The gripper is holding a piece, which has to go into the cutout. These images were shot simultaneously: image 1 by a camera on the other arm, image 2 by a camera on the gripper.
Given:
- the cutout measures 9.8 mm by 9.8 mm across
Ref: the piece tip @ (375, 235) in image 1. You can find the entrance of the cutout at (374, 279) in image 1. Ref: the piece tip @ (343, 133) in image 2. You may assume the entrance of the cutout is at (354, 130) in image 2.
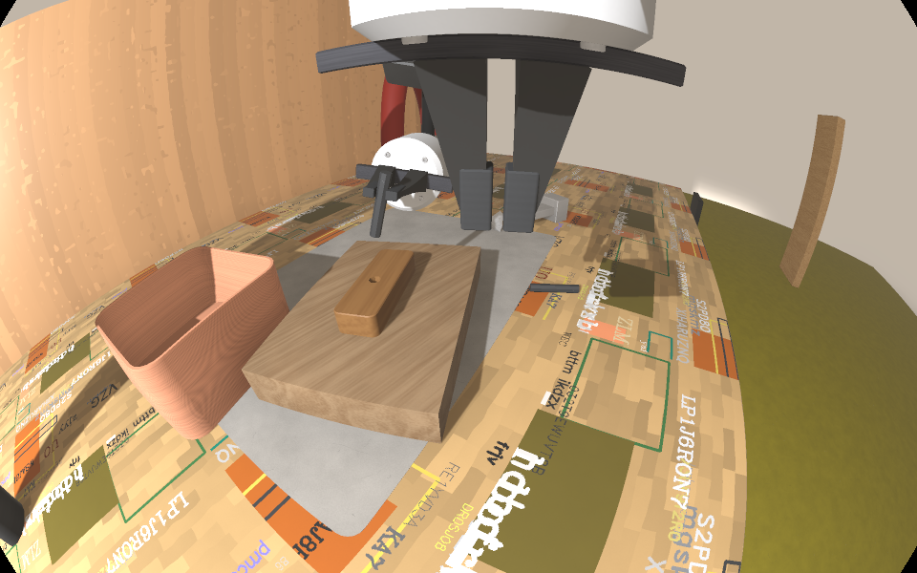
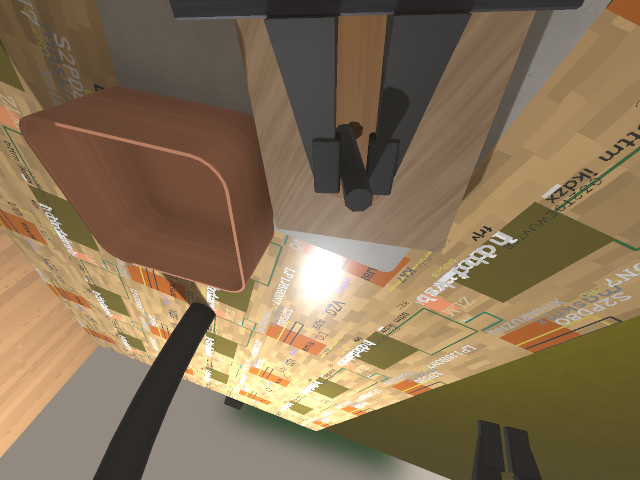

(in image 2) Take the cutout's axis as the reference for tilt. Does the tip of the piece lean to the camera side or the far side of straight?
It leans to the far side, by 7°.
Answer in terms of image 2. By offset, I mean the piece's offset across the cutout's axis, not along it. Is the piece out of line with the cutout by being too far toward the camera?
Yes
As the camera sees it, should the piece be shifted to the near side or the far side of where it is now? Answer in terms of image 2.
the far side
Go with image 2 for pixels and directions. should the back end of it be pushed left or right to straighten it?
left
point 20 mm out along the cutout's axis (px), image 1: (371, 257)
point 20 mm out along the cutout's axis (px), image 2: (347, 145)
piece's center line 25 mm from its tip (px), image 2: (349, 159)
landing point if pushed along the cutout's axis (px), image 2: (355, 108)
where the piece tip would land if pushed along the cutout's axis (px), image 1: (380, 272)
